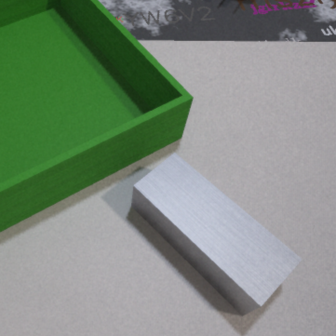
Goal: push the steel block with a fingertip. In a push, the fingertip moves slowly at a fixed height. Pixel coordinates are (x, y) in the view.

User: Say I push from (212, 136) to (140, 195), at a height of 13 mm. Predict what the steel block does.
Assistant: It slides, and turns counterclockwise by about 40° (seen from above).
